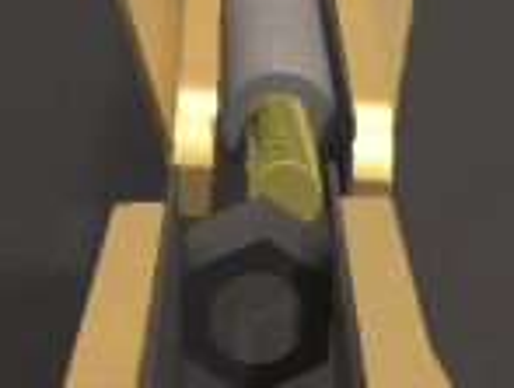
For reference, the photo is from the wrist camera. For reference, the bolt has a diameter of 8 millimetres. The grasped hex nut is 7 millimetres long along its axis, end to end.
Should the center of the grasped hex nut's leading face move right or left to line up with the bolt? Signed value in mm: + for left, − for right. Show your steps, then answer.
Leading end at [255, 268], bolt at [285, 198]
Gap along the axis ≈ 18.5 mm
Pushed straight on, it lands at [252, 170]
Its miss has a component of 31.1 px left
Scale that way ≈ 9.6 px/mm
Offset = 31.1 / 9.6 = 3.2 mm
So: -3.2
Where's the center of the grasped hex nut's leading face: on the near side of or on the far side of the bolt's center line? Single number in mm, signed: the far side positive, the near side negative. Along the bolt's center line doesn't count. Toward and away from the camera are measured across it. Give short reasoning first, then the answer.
Leading end at [255, 268], bolt at [285, 198]
Gap along the axis ≈ 18.5 mm
Pushed straight on, it lands at [252, 170]
Its miss has a component of 30.2 px to the near side
Scale that way ≈ 9.47 px/mm
Offset = 30.2 / 9.47 = 3.2 mm
So: -3.2
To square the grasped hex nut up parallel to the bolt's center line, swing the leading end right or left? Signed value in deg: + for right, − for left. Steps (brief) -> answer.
Leading end at [255, 268]
10 mm back along its center line: [257, 343]
If it were straight, that would be at [258, 335]
The difference has a component of 1.1 px left
At about 12.0 px/mm, that's 1.1 / 12.0 = 0.1 mm
Its back end leans asin(0.1 / 10) = 1° that way, so its leading end points right
So: -1
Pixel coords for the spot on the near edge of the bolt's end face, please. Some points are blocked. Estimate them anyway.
[282, 162]
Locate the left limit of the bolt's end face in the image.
[248, 201]
